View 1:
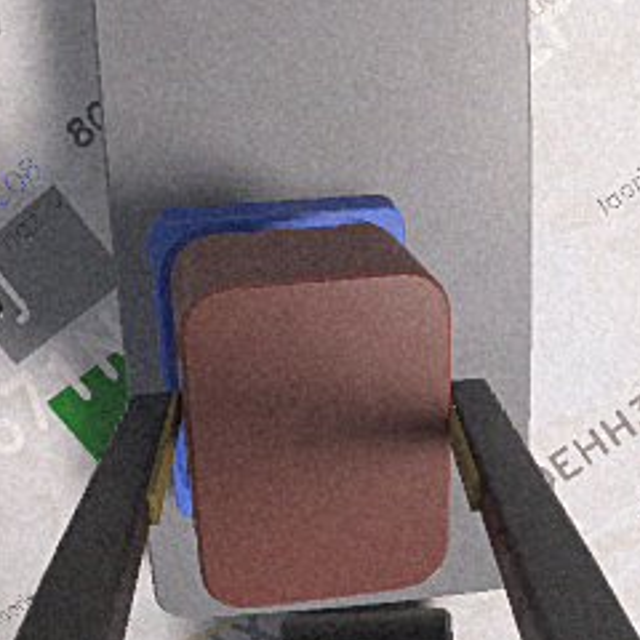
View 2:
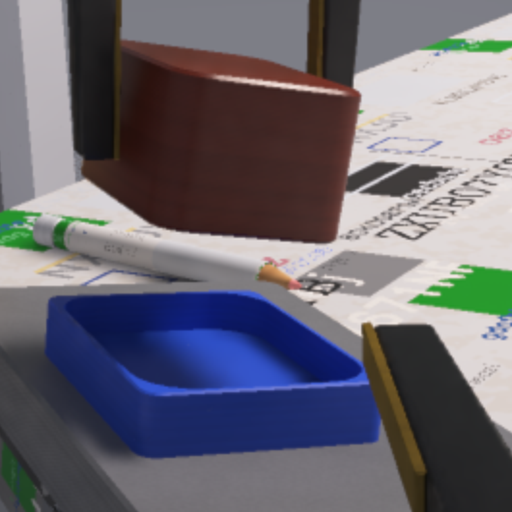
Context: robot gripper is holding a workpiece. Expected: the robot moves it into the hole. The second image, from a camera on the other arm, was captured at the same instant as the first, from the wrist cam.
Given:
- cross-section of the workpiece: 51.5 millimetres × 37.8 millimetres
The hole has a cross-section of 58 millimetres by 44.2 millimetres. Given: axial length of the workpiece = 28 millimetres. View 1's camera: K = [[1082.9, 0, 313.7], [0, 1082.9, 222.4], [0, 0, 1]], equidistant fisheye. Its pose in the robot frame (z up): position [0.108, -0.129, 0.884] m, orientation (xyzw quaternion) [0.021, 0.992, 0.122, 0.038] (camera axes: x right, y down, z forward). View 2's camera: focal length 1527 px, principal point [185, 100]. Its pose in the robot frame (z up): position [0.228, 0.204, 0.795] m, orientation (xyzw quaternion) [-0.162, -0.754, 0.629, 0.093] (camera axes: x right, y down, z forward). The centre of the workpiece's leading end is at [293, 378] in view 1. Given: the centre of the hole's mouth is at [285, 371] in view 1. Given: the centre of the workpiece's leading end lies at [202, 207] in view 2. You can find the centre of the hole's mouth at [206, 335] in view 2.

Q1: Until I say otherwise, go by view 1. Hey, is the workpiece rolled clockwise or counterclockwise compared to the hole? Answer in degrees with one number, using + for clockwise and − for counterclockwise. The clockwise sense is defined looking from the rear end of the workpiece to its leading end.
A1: 1

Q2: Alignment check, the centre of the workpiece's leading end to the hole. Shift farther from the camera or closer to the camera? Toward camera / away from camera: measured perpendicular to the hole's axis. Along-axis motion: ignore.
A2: Farther

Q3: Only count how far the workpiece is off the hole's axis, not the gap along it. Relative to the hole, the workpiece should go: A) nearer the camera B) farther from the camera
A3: B

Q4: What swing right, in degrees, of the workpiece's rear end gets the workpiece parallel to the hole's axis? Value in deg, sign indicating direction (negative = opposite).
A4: -5

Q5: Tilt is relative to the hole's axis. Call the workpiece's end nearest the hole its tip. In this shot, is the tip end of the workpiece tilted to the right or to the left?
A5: It's tilted to the left.
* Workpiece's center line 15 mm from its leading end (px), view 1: [308, 414]
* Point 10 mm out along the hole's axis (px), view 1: [288, 391]
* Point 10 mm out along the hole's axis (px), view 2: [210, 284]
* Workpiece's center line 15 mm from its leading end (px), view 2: [215, 131]
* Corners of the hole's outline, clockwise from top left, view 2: [51, 297], [251, 291], [382, 379], [149, 391]
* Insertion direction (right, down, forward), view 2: [-0.08, 0.99, 0.14]
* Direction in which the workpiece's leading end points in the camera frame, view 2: [-0.16, 0.98, 0.11]
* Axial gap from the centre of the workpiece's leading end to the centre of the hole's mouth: 23.1 mm
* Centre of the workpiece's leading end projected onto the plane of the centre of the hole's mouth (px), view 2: [193, 323]
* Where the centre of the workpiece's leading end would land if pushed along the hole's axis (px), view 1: [285, 332]
